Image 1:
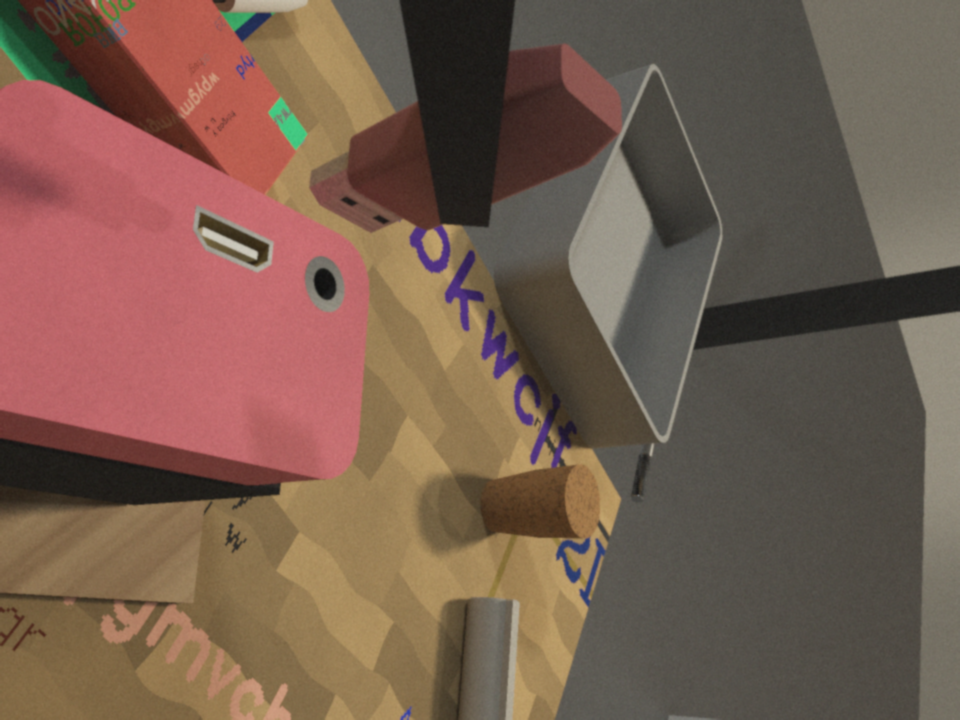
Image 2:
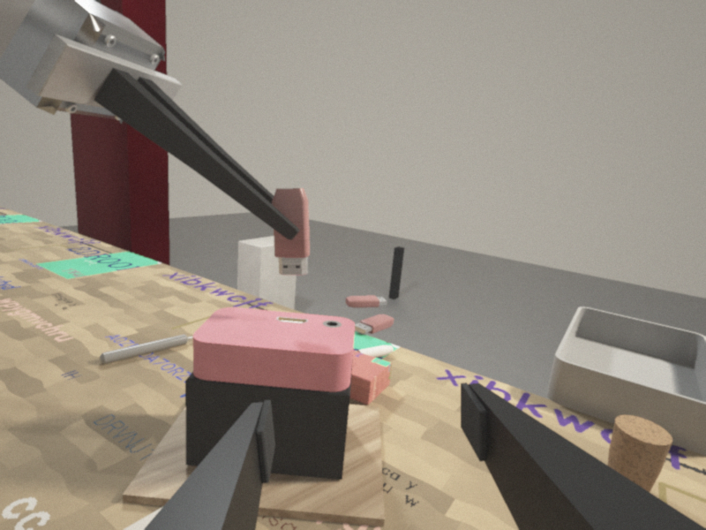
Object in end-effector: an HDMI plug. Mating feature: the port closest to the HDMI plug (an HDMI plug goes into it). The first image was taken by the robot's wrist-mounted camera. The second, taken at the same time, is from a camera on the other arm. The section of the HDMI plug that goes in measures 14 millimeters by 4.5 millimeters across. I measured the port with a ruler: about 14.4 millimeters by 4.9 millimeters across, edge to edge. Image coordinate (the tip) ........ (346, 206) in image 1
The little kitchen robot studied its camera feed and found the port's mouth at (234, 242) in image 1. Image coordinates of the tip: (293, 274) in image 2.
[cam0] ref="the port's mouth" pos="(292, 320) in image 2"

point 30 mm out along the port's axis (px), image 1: (379, 200)
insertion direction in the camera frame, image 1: [-0.82, 0.13, 0.55]
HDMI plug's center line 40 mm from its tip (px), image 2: (290, 192)
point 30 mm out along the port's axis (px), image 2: (295, 263)
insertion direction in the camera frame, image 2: [-0.09, 0.97, 0.24]
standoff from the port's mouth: 24.4 mm
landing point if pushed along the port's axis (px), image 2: (290, 320)
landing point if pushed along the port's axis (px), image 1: (230, 240)
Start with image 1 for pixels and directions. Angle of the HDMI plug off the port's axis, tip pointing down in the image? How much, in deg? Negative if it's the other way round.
+6
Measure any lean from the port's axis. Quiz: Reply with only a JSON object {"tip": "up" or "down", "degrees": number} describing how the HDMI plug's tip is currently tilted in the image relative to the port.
{"tip": "down", "degrees": 6}
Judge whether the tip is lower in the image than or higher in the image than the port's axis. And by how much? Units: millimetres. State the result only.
higher, 0.5 mm
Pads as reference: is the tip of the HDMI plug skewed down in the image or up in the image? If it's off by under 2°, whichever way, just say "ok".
down
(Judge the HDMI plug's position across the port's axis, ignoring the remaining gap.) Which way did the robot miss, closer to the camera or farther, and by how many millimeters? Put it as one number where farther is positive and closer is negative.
-0.6 mm
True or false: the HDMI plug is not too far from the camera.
True
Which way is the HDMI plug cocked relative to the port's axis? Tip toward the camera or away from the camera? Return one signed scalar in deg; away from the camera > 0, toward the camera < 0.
+3
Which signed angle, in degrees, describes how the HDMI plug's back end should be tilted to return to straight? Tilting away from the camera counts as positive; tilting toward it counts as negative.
+3°
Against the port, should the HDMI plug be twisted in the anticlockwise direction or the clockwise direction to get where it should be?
anticlockwise
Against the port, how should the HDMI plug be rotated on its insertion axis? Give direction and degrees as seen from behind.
Anticlockwise 4°
